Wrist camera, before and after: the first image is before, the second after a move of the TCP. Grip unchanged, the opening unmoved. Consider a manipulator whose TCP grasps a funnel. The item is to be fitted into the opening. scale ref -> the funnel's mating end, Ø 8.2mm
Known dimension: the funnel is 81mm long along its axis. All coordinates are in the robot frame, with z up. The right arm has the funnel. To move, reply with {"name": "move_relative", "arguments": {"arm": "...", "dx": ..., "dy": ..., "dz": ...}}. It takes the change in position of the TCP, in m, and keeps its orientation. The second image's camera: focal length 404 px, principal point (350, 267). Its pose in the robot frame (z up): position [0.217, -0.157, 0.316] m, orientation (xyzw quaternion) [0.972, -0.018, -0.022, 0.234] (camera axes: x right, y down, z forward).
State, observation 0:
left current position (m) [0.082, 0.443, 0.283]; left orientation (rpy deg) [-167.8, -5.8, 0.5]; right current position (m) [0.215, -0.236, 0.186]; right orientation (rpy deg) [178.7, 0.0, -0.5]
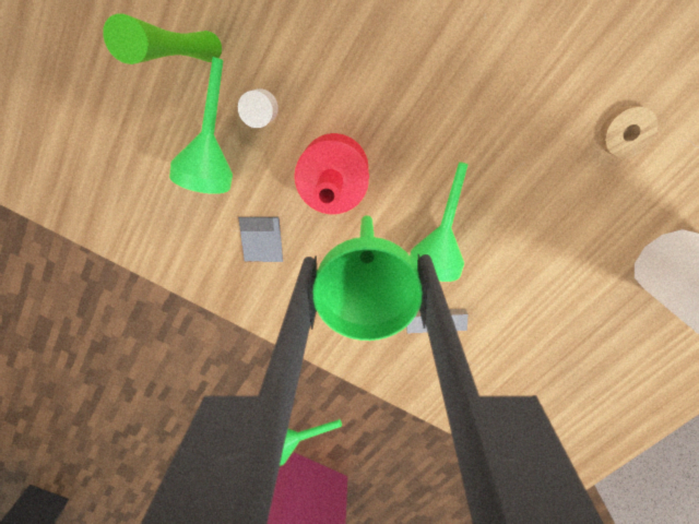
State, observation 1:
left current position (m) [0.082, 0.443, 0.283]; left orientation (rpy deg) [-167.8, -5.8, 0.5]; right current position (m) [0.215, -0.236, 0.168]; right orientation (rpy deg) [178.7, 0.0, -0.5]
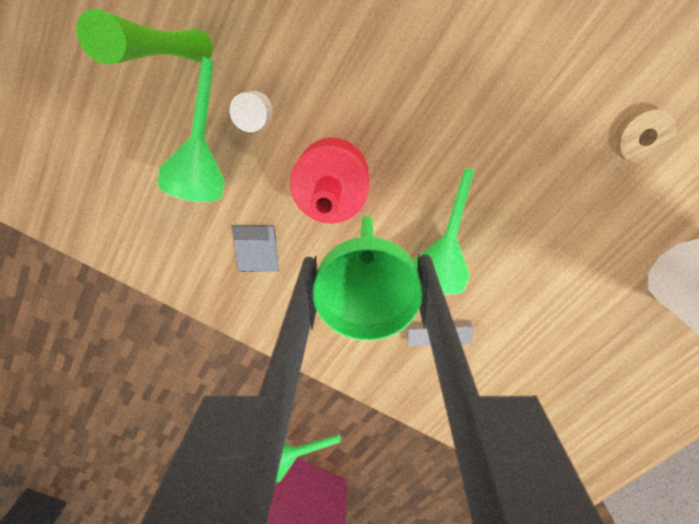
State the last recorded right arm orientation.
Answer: [178.7, 0.0, -0.5]
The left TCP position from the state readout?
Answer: [0.082, 0.443, 0.283]
